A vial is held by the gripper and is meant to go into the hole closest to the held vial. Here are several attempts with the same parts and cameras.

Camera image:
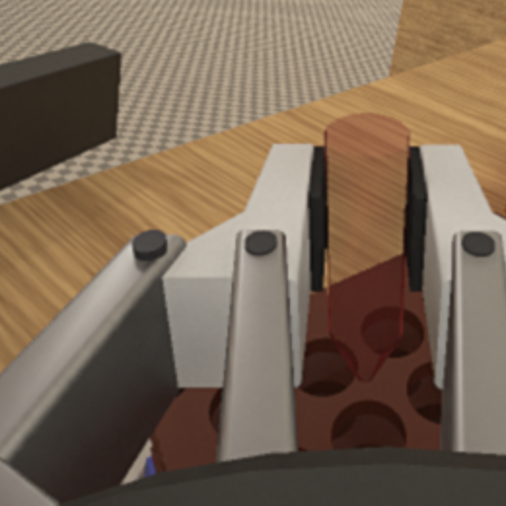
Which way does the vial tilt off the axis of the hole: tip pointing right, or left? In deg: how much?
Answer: 0 degrees
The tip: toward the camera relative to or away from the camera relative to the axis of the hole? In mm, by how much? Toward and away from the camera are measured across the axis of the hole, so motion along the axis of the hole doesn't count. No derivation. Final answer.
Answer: away, 5.3 mm
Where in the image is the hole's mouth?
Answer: (368, 434)

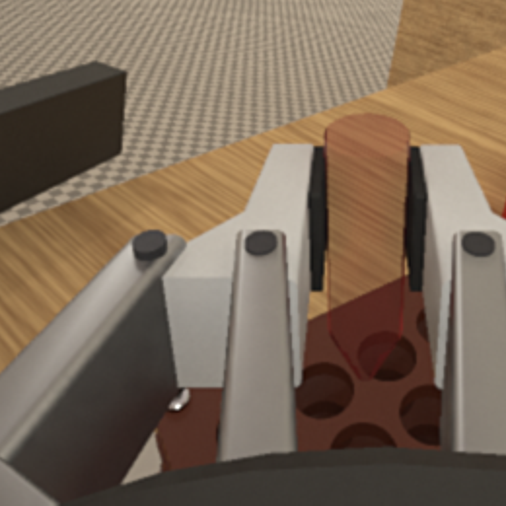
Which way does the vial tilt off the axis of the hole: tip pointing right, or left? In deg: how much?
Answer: 0 degrees
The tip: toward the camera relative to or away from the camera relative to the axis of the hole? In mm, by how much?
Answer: away, 0.3 mm
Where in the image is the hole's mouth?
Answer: (363, 455)

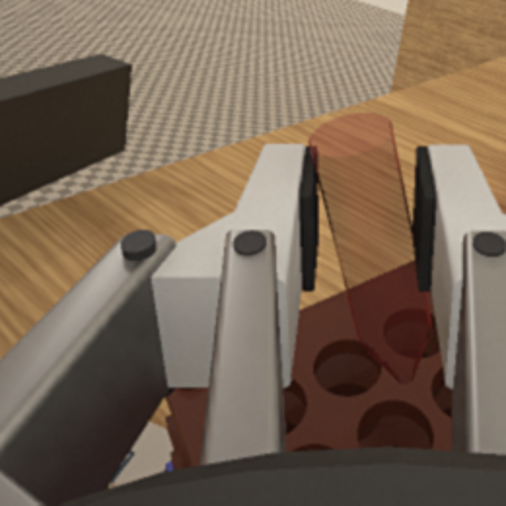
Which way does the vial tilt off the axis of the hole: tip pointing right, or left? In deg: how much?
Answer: right, 11 degrees
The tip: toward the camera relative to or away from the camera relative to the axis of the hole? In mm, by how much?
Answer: away, 4.7 mm
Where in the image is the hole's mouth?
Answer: (395, 433)

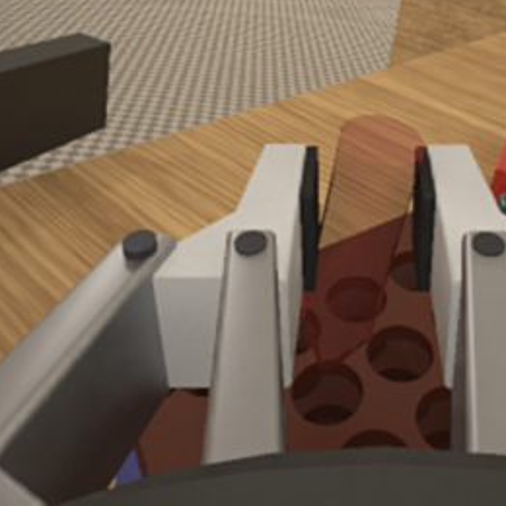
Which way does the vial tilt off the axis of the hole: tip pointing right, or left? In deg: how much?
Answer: left, 10 degrees
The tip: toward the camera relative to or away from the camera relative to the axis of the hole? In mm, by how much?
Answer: toward, 0.1 mm
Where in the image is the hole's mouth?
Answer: (327, 391)

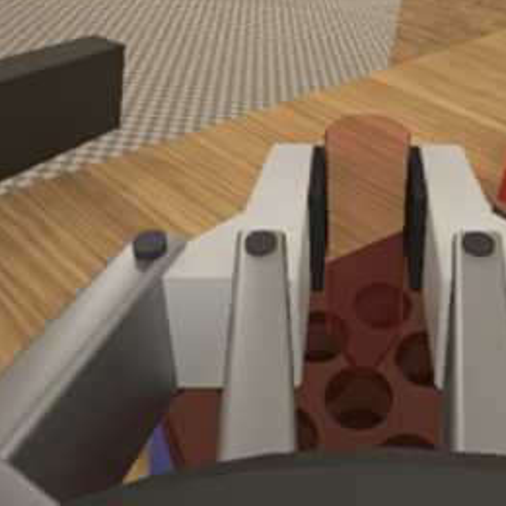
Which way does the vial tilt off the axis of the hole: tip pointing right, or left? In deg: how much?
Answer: 0 degrees
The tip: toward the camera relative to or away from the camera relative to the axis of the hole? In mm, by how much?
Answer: toward, 4.6 mm
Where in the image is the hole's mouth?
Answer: (358, 396)

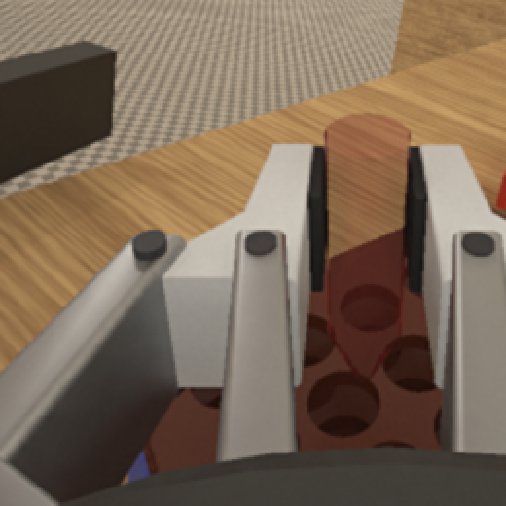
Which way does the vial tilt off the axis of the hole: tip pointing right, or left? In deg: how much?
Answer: 0 degrees
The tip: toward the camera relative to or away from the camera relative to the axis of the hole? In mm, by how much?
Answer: toward, 0.1 mm
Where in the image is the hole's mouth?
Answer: (343, 402)

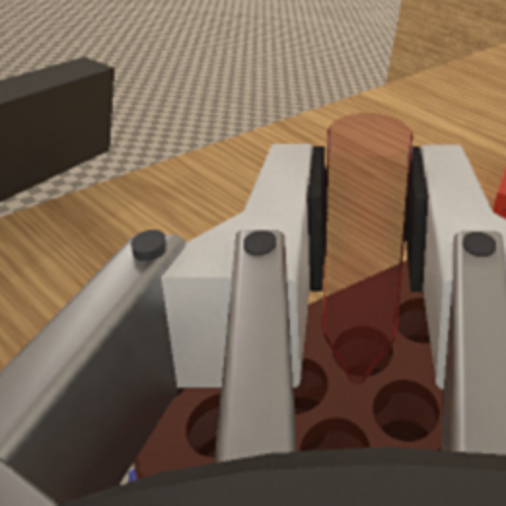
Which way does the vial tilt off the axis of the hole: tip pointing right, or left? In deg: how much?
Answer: left, 2 degrees
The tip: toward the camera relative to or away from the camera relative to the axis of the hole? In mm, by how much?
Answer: away, 0.4 mm
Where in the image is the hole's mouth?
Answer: (334, 451)

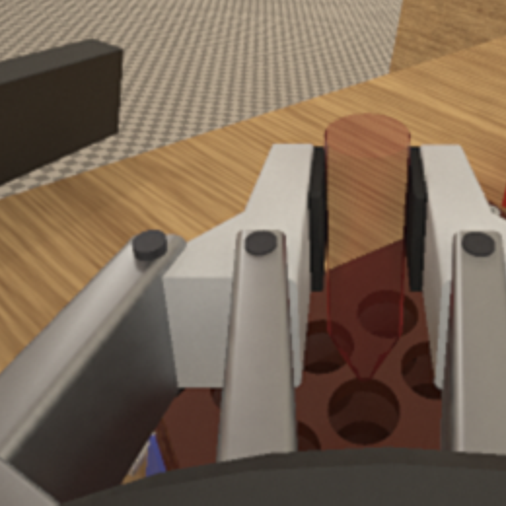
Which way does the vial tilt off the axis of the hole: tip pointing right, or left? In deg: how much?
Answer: 0 degrees
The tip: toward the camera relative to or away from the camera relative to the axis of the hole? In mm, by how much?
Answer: 0.0 mm
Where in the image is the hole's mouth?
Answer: (363, 409)
